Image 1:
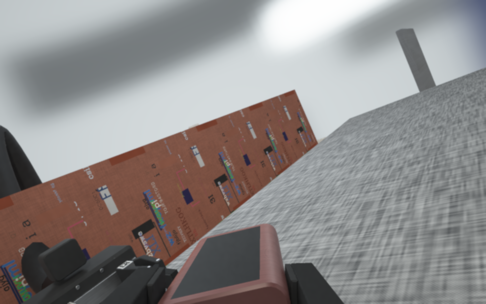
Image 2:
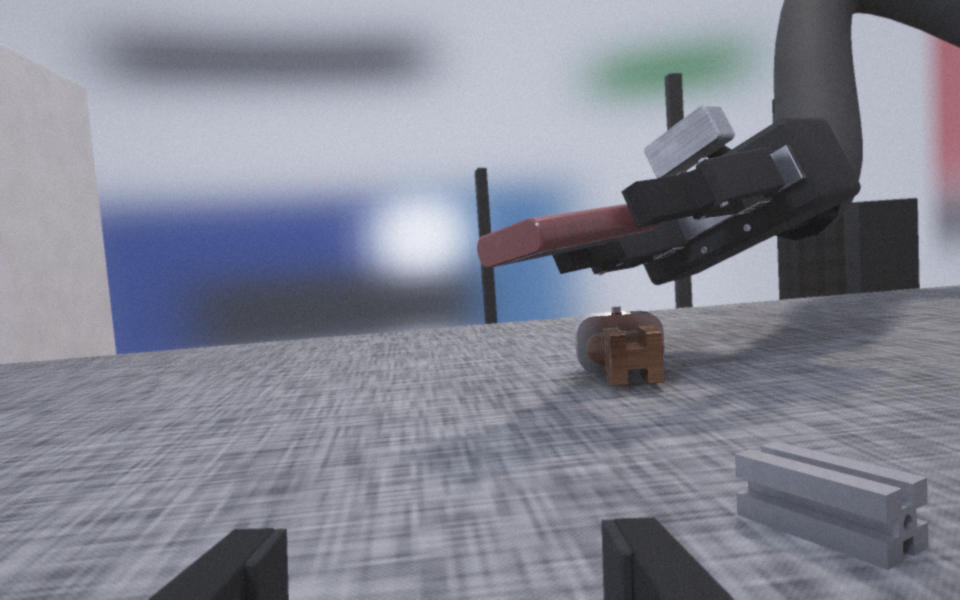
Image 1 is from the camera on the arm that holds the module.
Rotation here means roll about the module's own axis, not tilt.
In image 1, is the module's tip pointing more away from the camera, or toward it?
away

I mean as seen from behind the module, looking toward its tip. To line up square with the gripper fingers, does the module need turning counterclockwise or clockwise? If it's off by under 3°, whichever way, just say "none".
clockwise

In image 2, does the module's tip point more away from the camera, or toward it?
toward
